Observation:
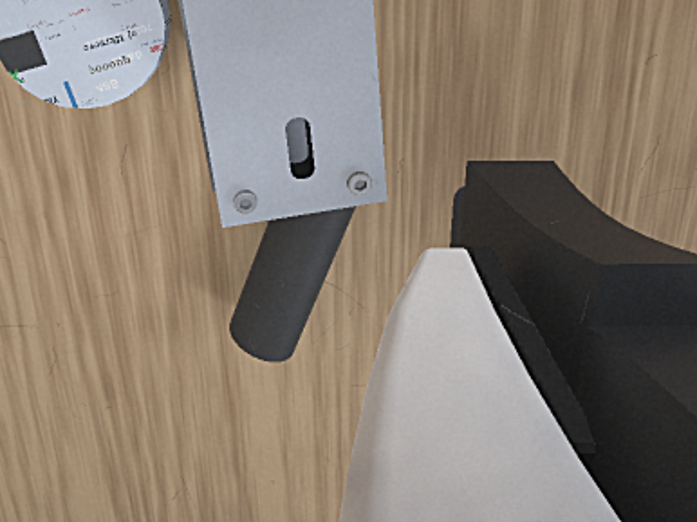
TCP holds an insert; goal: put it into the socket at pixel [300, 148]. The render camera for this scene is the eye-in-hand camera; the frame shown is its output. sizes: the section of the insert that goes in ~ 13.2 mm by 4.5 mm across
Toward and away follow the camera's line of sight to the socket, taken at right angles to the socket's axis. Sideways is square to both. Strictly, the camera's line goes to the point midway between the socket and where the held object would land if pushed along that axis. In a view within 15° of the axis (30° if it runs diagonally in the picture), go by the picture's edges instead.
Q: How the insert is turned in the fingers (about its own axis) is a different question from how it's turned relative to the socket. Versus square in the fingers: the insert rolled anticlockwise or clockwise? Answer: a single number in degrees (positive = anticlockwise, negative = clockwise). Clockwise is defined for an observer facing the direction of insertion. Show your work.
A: Across its tip, its midline runs from (451, 230) to (483, 229)
Square in the fingers, that would run from (451, 230) to (483, 230)
So it's rolled about 0°
Answer: 0
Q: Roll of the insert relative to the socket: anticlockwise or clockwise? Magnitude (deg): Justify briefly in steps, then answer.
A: Across its tip, its midline runs from (451, 230) to (483, 229)
Matched to the socket, that would run from (451, 232) to (483, 227)
So it's rolled about 9° clockwise
Answer: Clockwise, 9°
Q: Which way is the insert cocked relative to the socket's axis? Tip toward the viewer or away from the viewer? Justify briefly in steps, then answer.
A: If it were straight, the insert would be seen about 40° from end-on
It's seen about 32° from end-on
Its back end leans 40 - 32 = 8° toward the viewer, so its tip points away from the viewer
Answer: Away
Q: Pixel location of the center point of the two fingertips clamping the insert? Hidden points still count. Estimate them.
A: (535, 290)
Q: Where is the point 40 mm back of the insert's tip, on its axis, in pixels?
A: (681, 451)
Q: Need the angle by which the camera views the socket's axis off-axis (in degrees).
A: 28°
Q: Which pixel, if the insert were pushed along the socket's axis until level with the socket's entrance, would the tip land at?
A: (376, 107)
